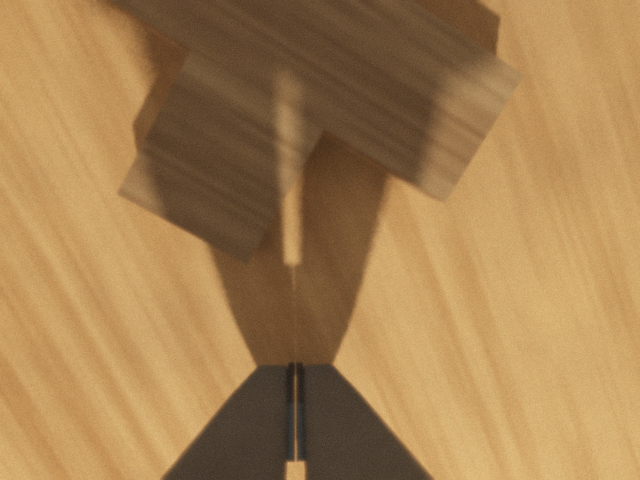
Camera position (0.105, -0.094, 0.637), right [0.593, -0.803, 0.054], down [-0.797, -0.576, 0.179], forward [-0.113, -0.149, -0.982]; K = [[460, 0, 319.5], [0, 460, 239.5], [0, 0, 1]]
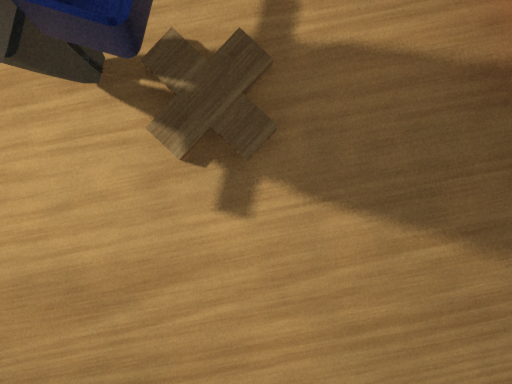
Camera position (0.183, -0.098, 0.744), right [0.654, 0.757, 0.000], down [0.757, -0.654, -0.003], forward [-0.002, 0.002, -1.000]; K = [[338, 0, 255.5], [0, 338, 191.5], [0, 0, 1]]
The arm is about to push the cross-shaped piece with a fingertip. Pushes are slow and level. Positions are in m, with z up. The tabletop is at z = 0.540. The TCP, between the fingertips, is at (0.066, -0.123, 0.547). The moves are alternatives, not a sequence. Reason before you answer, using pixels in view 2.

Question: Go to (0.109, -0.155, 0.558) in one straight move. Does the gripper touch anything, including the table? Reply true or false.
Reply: Path of the gripper's tip: (93, 68) to (89, 158)
Height above the table: 0.007 m to 0.018 m
Nothing is in the way.
Answer: false

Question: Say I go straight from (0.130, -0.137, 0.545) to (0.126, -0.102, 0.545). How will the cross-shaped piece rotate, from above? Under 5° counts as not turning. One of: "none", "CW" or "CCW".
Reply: Center of mass: (210, 96)
Path: (147, 167) to (188, 123)
Looking along the push, its line passes 0.001 m right of the center of mass.
That leaves almost no lever to turn it.
Answer: none

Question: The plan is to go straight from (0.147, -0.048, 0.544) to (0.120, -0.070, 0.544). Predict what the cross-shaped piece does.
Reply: Center of mass: (210, 96)
Path: (280, 91) to (222, 81)
Looking along the push, its line passes 0.010 m right of the center of mass.
Pushing on the right turns it counterclockwise.
Answer: It slides, and turns counterclockwise by about 15° (seen from above).
